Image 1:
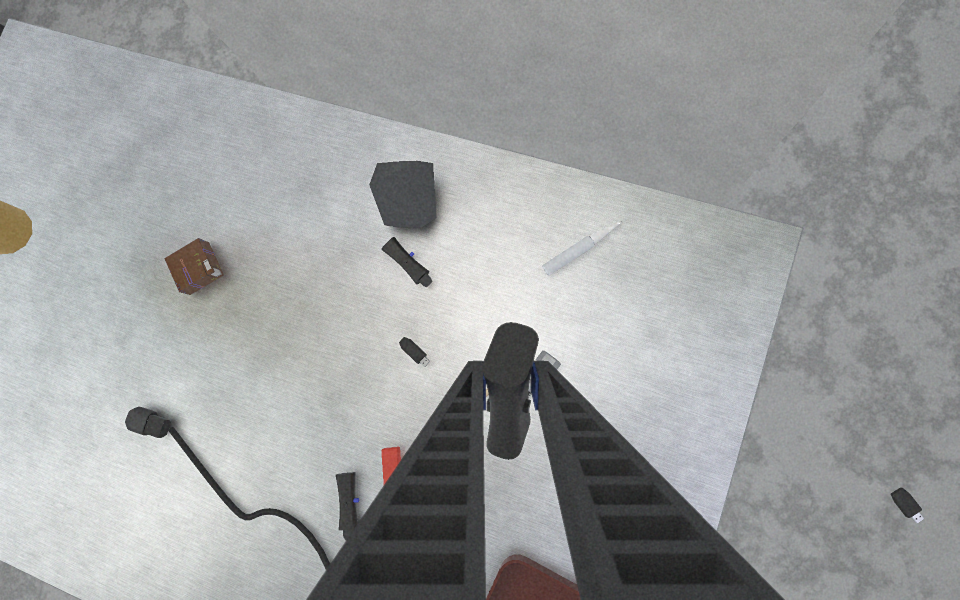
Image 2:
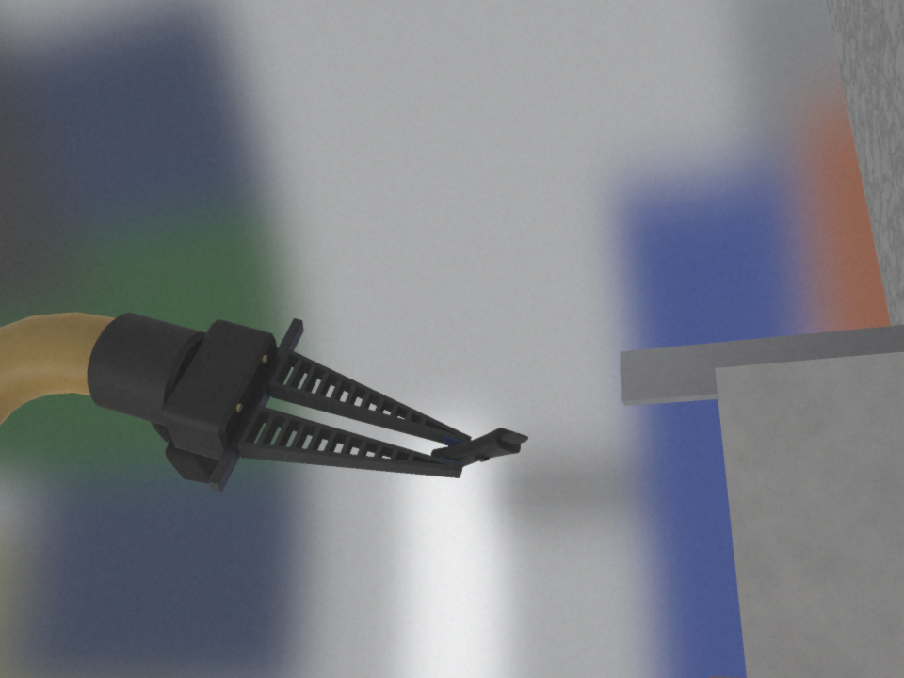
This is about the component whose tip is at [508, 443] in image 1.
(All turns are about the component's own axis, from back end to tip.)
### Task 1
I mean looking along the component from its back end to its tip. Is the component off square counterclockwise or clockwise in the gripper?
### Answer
Clockwise
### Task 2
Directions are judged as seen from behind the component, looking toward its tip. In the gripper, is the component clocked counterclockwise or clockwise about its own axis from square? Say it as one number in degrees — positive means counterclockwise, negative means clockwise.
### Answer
-19
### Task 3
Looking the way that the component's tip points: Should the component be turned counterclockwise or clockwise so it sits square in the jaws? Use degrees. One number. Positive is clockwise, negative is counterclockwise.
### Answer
-19
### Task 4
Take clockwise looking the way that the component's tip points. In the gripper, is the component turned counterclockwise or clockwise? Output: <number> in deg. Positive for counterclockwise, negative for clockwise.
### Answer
-19
